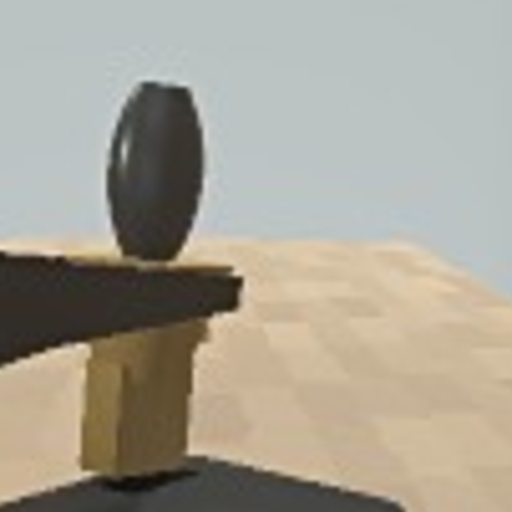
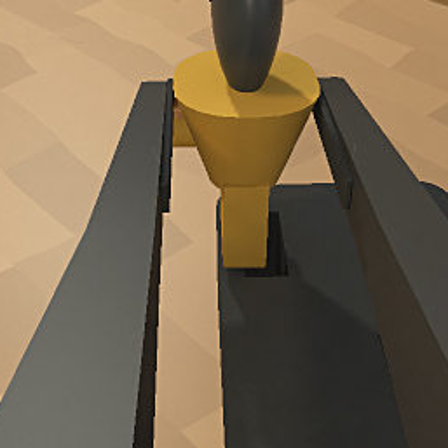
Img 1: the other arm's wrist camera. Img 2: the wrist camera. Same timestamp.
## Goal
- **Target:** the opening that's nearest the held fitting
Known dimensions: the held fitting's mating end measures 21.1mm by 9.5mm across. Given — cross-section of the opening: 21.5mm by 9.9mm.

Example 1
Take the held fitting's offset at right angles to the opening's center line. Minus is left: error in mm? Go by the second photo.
-5 mm
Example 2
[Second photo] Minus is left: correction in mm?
5 mm
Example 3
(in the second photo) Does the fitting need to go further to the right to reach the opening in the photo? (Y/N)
Y
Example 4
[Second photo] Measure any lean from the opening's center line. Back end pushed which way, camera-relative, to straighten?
Toward the camera.
